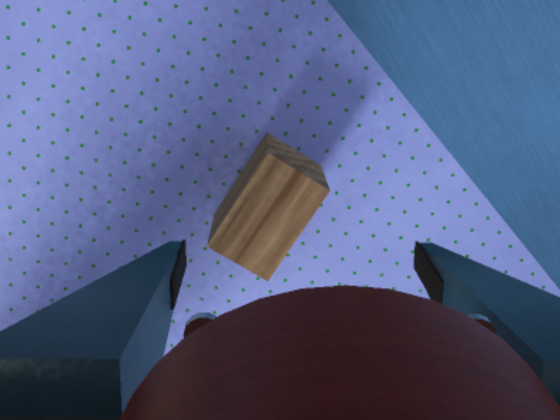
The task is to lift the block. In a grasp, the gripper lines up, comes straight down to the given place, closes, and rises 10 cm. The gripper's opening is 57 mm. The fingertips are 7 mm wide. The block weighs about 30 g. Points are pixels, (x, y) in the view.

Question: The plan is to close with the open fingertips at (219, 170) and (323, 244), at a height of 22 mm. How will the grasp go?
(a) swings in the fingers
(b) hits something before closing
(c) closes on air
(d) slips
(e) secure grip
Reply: e
